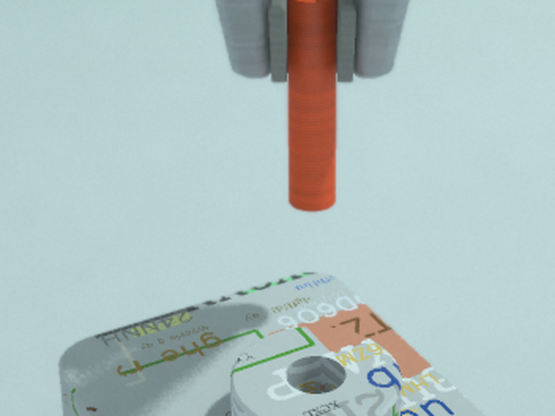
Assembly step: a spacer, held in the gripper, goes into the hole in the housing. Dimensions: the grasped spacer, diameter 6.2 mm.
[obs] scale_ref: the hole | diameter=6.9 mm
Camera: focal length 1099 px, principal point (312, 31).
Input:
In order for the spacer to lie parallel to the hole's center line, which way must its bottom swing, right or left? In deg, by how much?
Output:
0 deg

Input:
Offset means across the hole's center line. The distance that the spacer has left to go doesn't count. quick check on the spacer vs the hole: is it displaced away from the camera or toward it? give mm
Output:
away from the camera, 23.7 mm

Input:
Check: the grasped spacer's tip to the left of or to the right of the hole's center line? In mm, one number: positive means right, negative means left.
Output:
-0.5

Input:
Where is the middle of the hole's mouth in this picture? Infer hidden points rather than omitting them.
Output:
(315, 374)

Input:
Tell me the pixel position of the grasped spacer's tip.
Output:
(312, 200)

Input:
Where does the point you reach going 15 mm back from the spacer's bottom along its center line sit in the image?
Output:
(312, 95)

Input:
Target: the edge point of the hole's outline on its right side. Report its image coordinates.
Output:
(345, 374)

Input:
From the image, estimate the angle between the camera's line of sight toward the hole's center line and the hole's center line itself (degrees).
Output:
53

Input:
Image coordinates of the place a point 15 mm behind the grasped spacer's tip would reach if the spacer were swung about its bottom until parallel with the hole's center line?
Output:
(312, 95)

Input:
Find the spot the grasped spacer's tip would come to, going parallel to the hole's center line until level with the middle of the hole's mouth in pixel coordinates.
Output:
(312, 263)

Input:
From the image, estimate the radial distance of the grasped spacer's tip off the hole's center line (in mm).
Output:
23.7
